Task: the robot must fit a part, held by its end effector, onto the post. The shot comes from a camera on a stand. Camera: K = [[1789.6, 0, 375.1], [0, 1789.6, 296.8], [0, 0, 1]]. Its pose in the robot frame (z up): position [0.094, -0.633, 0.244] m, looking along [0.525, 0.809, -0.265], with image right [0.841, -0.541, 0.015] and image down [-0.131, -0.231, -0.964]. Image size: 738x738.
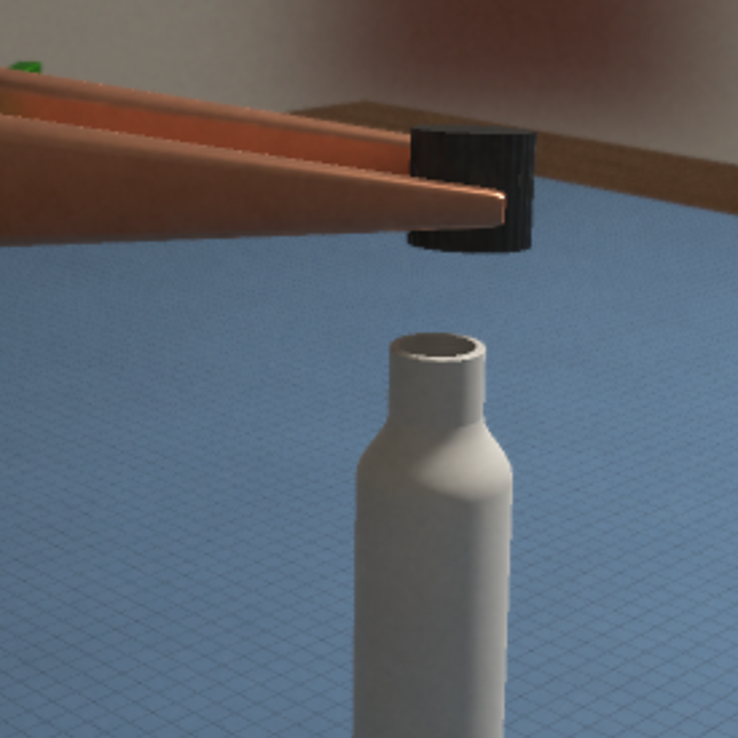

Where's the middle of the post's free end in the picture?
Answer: (437, 345)

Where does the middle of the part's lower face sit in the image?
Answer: (468, 245)

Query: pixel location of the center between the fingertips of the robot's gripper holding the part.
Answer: (514, 189)

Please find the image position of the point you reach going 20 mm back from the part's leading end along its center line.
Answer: (473, 143)

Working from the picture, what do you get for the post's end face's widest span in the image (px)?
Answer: 96 px

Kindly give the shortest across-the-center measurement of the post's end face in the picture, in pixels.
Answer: 28 px

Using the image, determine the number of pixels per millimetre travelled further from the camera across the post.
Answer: 1.5

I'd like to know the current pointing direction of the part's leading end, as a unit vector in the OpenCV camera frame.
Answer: [-0.03, 0.99, 0.16]

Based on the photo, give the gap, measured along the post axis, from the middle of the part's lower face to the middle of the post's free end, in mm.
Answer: 17.1 mm

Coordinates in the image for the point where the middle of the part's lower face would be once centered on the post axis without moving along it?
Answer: (439, 259)

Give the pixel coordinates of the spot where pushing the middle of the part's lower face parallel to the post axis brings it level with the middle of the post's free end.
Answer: (466, 328)

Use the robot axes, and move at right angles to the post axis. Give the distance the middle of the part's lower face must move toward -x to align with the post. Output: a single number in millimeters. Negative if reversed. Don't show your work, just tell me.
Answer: 11.6

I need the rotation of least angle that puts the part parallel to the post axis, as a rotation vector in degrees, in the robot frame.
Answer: [5, -4, 0]

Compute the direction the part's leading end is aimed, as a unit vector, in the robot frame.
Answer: [-0.07, -0.08, -0.99]

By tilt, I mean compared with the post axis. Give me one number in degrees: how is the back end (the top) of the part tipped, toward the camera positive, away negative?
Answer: -6°

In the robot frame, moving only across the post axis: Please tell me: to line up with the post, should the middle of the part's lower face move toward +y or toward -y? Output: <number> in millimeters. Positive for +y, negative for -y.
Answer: -6.6

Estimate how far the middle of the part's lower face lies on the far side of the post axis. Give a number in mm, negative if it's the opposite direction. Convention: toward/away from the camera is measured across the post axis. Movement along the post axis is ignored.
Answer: 12.1

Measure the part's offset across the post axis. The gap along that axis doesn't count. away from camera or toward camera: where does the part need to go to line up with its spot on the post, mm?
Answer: toward camera, 12.1 mm
